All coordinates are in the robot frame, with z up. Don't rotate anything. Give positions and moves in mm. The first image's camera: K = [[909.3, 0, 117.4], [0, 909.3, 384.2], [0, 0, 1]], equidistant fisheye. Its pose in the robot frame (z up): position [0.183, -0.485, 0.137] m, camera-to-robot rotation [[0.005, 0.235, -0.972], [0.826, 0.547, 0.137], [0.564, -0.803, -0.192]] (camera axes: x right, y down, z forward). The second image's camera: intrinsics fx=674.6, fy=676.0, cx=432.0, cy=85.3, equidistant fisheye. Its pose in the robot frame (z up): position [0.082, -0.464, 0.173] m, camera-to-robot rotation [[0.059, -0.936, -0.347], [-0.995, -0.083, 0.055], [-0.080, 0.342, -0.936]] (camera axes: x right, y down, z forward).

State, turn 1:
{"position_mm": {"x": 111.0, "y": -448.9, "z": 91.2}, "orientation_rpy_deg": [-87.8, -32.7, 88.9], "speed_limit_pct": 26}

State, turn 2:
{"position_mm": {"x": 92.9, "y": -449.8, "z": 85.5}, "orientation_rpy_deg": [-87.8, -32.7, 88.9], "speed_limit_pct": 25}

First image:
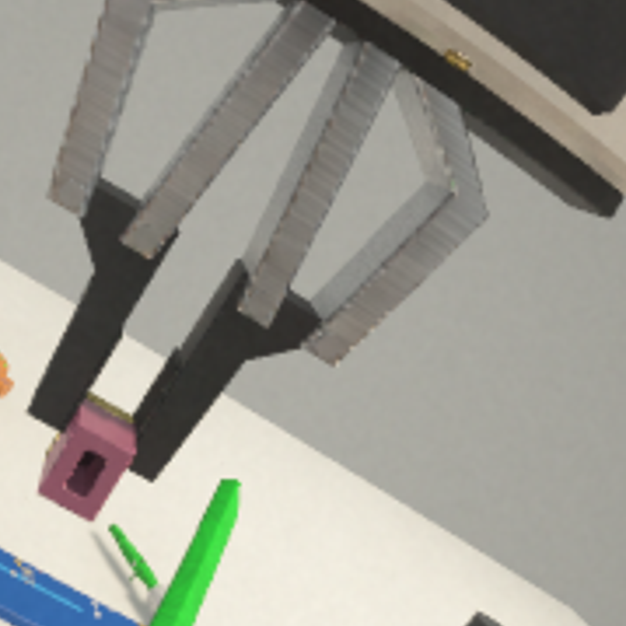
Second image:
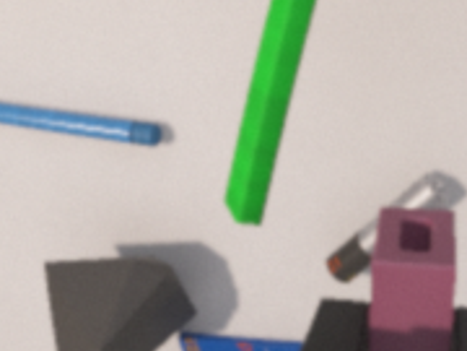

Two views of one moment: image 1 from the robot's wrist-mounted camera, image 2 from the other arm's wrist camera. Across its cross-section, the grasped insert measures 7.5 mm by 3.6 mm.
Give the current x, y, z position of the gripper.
{"x": 92.9, "y": -449.8, "z": 85.5}
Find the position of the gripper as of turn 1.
{"x": 111.0, "y": -448.9, "z": 91.2}
